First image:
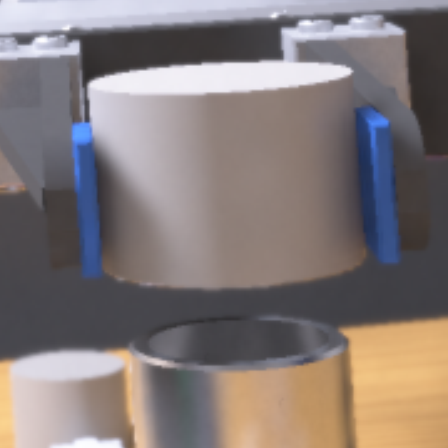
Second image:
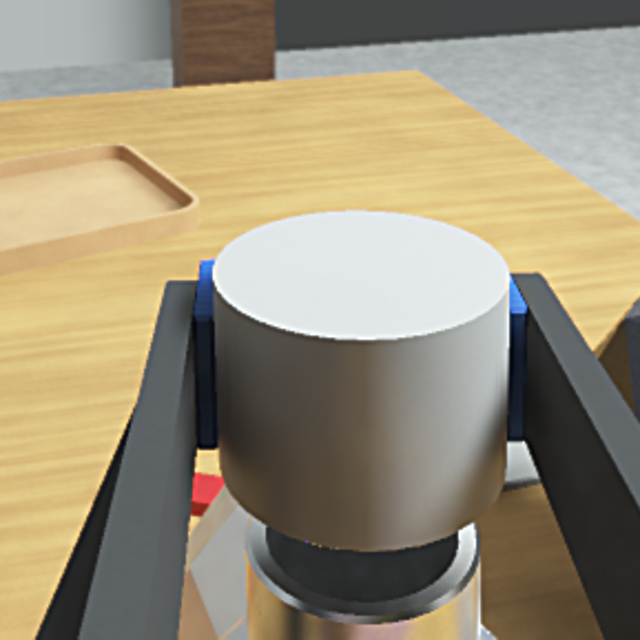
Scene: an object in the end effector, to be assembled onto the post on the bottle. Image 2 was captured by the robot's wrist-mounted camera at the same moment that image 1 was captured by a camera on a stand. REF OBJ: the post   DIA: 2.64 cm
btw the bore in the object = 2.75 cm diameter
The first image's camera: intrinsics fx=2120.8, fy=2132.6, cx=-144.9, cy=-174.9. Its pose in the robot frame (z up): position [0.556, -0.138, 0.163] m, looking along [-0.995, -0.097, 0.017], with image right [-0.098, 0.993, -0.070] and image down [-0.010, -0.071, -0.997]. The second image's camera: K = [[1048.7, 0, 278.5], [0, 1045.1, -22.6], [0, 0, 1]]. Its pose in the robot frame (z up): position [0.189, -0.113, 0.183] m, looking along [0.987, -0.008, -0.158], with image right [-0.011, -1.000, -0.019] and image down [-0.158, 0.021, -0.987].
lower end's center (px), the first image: (232, 261)
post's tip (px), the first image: (237, 339)
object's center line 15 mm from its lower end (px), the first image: (223, 136)
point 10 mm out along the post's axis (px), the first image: (231, 256)
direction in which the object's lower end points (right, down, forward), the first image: [0.07, 1.00, -0.02]
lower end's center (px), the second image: (361, 454)
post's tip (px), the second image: (361, 530)
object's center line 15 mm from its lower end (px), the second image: (360, 328)
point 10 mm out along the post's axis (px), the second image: (360, 449)
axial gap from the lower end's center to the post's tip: 9 mm
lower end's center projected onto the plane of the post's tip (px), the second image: (361, 530)
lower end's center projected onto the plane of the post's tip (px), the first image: (237, 339)
